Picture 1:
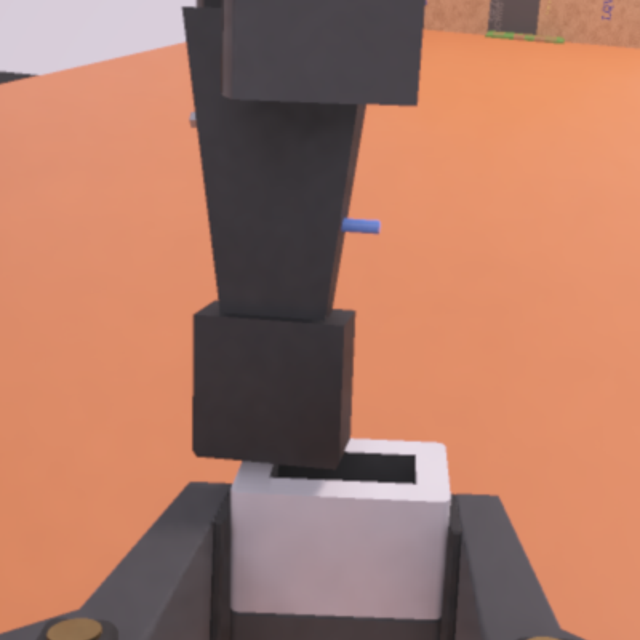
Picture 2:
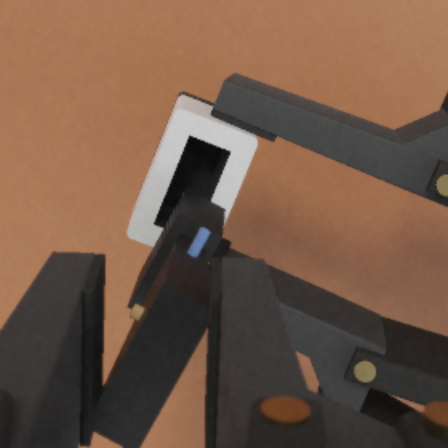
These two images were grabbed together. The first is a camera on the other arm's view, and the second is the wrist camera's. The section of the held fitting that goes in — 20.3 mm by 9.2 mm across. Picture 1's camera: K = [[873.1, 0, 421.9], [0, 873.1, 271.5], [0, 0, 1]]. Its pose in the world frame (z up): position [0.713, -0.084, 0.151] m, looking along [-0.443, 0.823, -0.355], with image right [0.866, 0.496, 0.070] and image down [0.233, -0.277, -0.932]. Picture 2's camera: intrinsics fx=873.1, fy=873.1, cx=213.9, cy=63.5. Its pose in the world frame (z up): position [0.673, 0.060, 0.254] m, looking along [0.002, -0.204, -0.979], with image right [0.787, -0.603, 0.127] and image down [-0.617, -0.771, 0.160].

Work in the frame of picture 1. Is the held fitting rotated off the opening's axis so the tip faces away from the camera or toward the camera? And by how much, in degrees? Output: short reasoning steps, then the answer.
Tip at [273, 451]
30 mm back along its center line: [278, 240]
If it were straight, that would be at [278, 242]
The difference has a component of 2.6 px away from the camera
At about 1.62 px/mm, that's 2.6 / 1.62 = 1.6 mm
Its rear end leans asin(1.6 / 30) = 3° that way, so its tip points toward the camera
Answer: Toward, 3°

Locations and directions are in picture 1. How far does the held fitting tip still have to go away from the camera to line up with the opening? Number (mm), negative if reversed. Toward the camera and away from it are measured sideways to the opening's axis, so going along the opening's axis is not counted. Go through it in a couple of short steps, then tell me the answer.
Picture 1: tip at [273, 451], opening at [345, 465]
Picture 2: tip at [182, 239], opening at [192, 188]
Let g be the gap along the axis, d the offset away from picture 1's camera, and s the offset to the right in picture 1
s ≈ -10.2 mm
In picture 1 it looks 1.8 mm out along the axis: 0.89 g + 0.45 d + 0.02 s = 1.8
In picture 2 it looks -1.3 mm across the axis (right is positive): -0.97 d + 0.23 s = -1.3
Solving: g = 2.8 mm, d = -1.1 mm
Answer: 1.1

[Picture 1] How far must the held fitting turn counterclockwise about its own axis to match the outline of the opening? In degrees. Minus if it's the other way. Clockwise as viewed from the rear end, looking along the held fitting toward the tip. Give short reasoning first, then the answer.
Across its tip, its midline runs from [206, 445] to [341, 456]
Matched to the opening, that would run from [204, 448] to [342, 453]
So it's rolled about 6° clockwise
Answer: 6

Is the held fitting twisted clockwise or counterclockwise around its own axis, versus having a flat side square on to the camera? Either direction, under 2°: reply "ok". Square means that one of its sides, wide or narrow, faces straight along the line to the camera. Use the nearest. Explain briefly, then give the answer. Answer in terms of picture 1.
Across its tip, its midline runs from [206, 445] to [341, 456]
Square to the camera, that would run from [203, 451] to [342, 450]
So it's rolled about 14° clockwise
Answer: Clockwise

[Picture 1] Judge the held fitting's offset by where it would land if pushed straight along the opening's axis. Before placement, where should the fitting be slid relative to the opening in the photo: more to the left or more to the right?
It should be slid more to the right.

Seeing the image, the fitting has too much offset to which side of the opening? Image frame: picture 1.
The left

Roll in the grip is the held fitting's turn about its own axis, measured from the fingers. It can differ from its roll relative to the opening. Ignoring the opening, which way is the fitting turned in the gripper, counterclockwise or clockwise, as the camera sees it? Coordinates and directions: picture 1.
It's turned clockwise in the gripper.
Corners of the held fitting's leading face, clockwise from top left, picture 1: [216, 434], [346, 445], [335, 469], [196, 457]
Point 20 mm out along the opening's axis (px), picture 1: [350, 333]
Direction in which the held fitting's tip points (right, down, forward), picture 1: [-0.05, 0.98, 0.19]
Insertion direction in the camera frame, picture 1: [-0.06, 0.97, 0.24]
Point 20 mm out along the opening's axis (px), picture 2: [190, 216]
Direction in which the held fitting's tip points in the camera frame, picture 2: [0.04, -0.11, 0.99]
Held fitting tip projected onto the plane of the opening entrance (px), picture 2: [183, 235]
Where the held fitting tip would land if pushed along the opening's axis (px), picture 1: [273, 468]
